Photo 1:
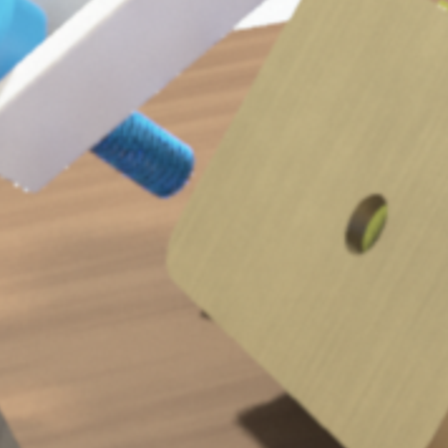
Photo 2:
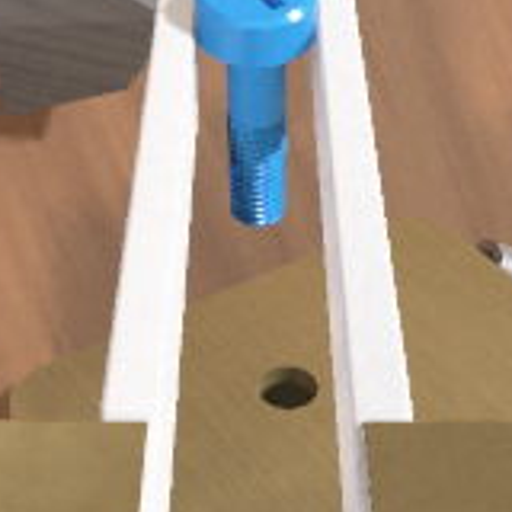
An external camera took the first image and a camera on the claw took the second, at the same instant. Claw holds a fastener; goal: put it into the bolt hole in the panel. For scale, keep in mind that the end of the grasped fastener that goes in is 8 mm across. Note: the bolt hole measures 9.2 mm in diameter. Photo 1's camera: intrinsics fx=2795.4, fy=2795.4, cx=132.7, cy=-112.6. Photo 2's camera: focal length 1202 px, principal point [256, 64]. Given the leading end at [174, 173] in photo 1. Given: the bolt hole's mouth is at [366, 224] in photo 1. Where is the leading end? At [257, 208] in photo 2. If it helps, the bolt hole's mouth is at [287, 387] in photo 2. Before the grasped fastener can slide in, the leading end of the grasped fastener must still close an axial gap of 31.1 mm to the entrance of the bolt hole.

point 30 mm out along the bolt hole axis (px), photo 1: [192, 139]
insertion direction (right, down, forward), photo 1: [0.80, 0.43, 0.42]
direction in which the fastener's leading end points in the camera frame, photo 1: [0.69, 0.52, 0.51]
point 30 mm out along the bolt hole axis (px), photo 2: [290, 226]
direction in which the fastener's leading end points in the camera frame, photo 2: [0.01, 0.78, 0.62]
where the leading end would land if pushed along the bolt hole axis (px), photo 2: [257, 374]
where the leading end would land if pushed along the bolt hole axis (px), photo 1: [356, 261]

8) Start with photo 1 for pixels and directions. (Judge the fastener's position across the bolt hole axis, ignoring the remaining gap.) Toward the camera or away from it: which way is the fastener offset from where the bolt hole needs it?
Toward

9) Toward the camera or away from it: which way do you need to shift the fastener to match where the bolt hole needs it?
Away

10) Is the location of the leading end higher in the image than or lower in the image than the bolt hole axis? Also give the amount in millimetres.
5.1 mm lower

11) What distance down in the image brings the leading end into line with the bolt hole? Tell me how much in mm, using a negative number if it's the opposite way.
-5.1

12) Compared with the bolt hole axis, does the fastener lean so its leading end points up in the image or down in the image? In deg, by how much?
7.4° down

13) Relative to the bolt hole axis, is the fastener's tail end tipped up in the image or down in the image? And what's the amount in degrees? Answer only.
7.4° up

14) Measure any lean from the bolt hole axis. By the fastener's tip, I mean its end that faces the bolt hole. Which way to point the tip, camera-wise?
Toward the camera.

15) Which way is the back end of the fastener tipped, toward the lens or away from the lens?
Toward the lens
